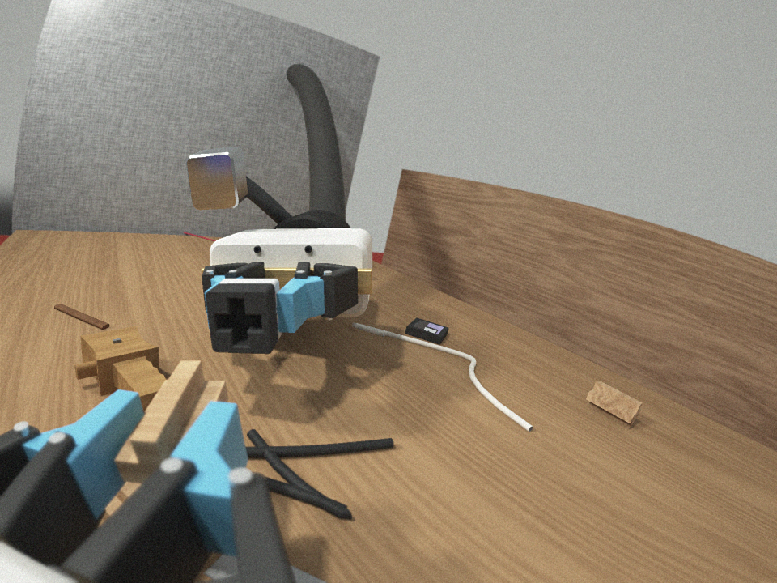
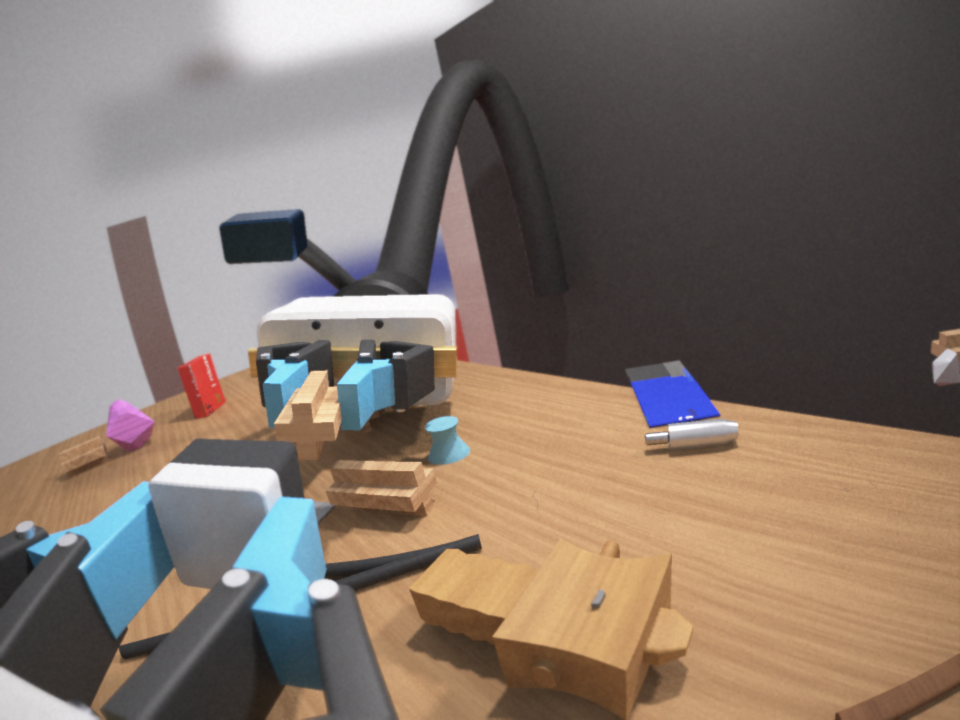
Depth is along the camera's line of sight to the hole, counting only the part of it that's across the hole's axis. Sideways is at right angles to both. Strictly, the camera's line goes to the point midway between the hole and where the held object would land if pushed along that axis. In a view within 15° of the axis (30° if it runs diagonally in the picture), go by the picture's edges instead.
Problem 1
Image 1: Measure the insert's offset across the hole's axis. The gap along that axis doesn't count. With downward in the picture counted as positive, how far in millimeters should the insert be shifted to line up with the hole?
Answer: -5.4 mm
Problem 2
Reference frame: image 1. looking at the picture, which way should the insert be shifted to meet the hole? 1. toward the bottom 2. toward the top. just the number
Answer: 2
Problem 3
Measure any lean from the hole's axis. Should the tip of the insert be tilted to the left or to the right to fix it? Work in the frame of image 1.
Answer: The tip should be tilted to the right.
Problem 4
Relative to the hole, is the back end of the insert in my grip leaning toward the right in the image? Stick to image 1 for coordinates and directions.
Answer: Yes
